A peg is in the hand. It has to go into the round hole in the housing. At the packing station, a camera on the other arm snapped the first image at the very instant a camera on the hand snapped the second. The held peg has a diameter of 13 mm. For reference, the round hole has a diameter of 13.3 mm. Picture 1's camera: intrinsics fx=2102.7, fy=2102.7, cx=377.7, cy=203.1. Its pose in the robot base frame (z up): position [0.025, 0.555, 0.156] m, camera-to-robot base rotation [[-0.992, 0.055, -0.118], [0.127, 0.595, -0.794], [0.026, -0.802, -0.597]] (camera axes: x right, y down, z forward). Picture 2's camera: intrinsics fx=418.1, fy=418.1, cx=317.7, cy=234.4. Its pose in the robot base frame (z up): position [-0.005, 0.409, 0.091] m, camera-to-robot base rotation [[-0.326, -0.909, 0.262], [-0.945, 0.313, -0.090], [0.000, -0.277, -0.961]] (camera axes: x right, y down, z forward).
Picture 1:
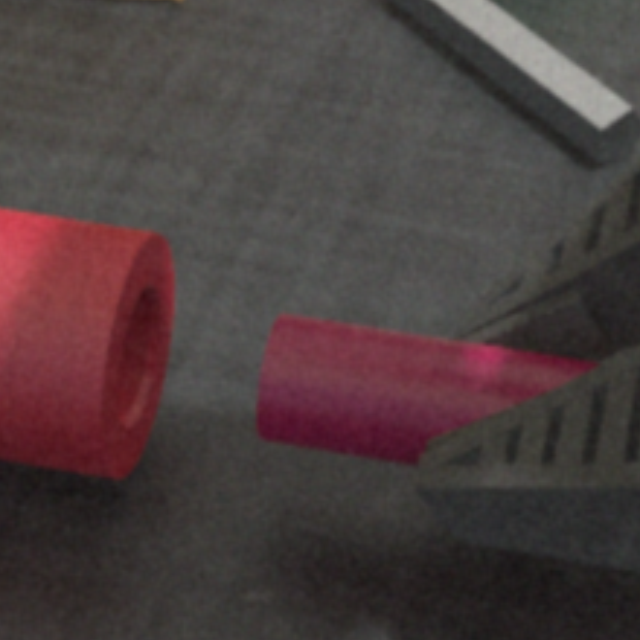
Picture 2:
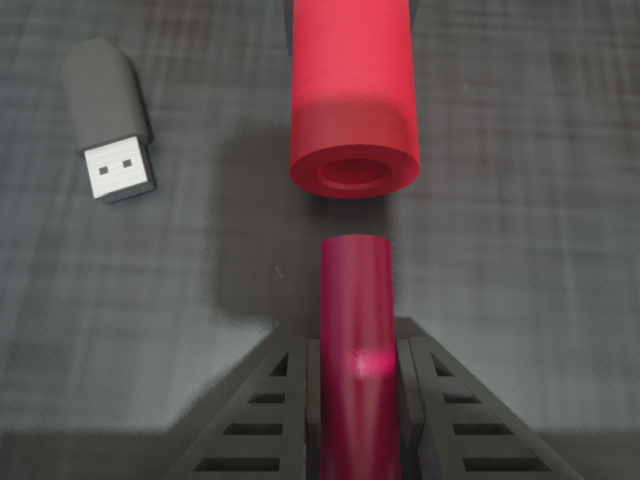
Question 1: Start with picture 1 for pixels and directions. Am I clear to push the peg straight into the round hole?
Yes. It's lined up and straight, so push it straight in.
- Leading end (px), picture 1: (272, 376)
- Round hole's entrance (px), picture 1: (139, 355)
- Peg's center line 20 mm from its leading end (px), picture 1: (466, 408)
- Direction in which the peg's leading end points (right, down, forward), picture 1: [-0.98, -0.15, 0.15]
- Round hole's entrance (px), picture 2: (354, 175)
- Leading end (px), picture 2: (355, 244)
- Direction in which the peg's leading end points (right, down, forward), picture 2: [0.01, -0.96, 0.28]
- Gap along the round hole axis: 14.0 mm
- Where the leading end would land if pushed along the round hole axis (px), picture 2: (354, 175)
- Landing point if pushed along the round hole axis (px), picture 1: (139, 355)
